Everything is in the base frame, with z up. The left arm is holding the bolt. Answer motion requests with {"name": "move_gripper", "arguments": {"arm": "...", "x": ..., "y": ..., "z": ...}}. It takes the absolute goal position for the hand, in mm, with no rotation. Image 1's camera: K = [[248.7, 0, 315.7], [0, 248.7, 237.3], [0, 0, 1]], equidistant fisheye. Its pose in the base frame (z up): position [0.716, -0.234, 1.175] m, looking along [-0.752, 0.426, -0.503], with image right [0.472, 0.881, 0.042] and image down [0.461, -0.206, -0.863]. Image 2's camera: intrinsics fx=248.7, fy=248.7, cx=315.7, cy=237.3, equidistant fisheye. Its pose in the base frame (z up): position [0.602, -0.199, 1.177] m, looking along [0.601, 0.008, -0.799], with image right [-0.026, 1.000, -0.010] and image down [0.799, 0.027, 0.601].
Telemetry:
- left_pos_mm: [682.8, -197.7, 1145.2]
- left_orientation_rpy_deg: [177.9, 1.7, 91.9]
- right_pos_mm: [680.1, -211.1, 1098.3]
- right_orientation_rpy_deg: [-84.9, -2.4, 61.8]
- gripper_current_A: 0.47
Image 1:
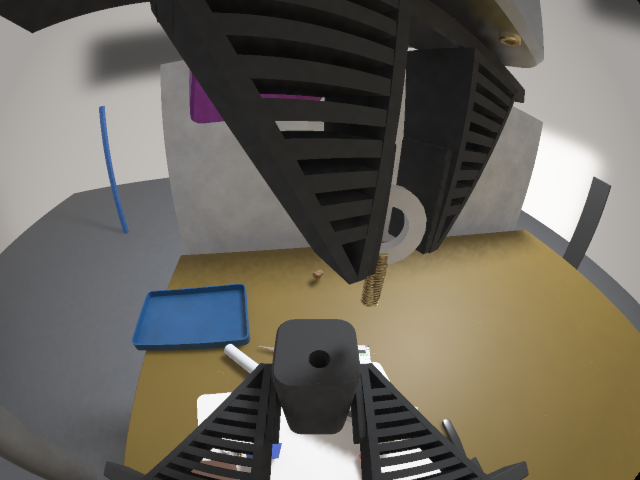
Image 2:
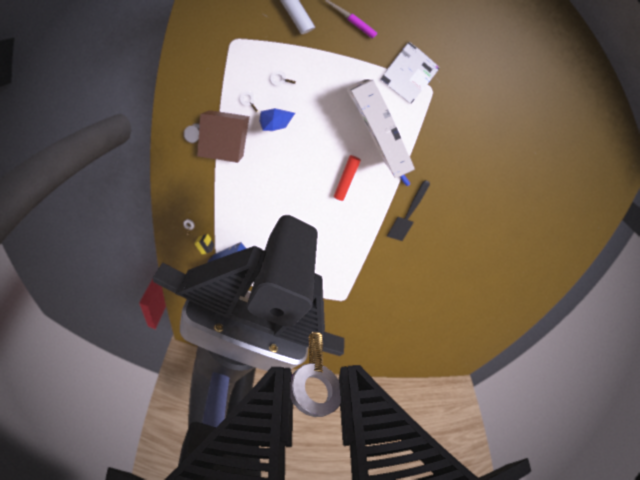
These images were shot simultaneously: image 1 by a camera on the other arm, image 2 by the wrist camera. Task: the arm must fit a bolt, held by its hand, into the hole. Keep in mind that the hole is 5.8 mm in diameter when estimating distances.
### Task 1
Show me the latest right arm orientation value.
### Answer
[-84.9, -2.4, 61.8]

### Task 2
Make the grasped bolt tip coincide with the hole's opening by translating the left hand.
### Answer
{"name": "move_gripper", "arguments": {"arm": "left", "x": 685.7, "y": -213.5, "z": 1133.0}}
